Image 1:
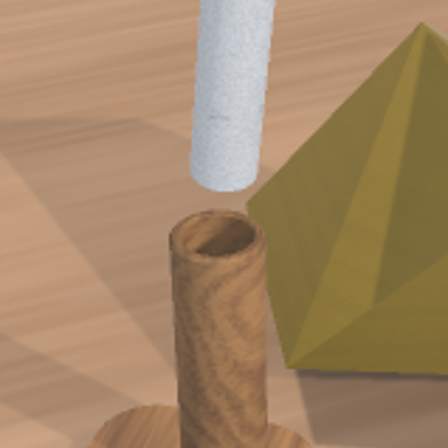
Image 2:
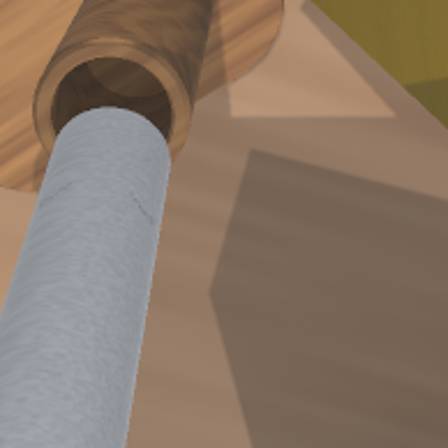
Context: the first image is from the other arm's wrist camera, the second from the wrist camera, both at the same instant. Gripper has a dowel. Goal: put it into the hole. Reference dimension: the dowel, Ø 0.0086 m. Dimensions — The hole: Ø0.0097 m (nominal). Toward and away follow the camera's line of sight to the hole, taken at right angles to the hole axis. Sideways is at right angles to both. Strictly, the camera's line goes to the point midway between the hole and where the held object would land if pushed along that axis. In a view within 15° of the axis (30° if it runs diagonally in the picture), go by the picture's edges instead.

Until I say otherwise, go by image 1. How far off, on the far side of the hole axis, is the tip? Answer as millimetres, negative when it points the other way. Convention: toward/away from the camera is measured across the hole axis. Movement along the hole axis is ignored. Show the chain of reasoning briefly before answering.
Image 1: tip at (223, 174), hole at (217, 234)
Image 2: tip at (112, 155), hole at (111, 115)
Let g be the gap along the axis, d the offset away from image 1's camera, and s the offset to the right in image 1
s ≈ 1.0 mm
In image 1 it looks 7.6 mm out along the axis: 0.83 g + 0.55 d = 7.6
In image 2 it looks 2.7 mm out along the axis: 0.35 g - 0.89 d + 0.28 s = 2.7
Solving: g = 8.7 mm, d = 0.7 mm
Final answer: 0.7

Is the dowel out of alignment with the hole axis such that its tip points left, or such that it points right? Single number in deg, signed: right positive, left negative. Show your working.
Tip at (223, 174)
20 mm back along its center line: (234, 40)
If it were straight, that would be at (219, 30)
The difference has a component of 14.6 px right
At about 8.4 px/mm, that's 14.6 / 8.4 = 1.7 mm
Its tail end leans asin(1.7 / 20) = 5° that way, so its tip points left
Final answer: -5

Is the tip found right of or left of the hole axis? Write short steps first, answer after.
Tip at (223, 174), hole at (217, 234)
Gap along the axis ≈ 8.7 mm
Pushed straight in, it lands at (224, 231)
Its miss has a component of 7.4 px right
Scale that way ≈ 7.63 px/mm
Offset = 7.4 / 7.63 = 1.0 mm
Final answer: Right

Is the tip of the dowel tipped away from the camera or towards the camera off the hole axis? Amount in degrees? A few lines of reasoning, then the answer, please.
If it were straight, the dowel would be seen about 59° from end-on
It's seen about 53° from end-on
Its tail end leans 59 - 53 = 6° towards the camera, so its tip points away from the camera
Final answer: 6° away
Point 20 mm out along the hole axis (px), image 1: (213, 98)
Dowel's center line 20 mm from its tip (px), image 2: (74, 316)
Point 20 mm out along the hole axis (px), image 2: (73, 216)
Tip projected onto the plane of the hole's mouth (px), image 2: (126, 116)
